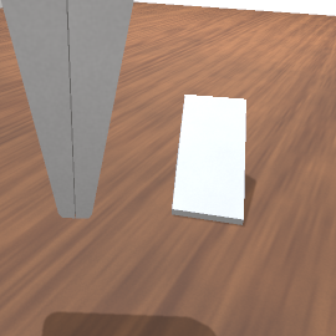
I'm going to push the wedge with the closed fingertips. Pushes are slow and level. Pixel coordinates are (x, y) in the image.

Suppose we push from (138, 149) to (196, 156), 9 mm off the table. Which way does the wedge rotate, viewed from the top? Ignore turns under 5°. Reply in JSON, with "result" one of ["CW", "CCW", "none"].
{"result": "CW"}
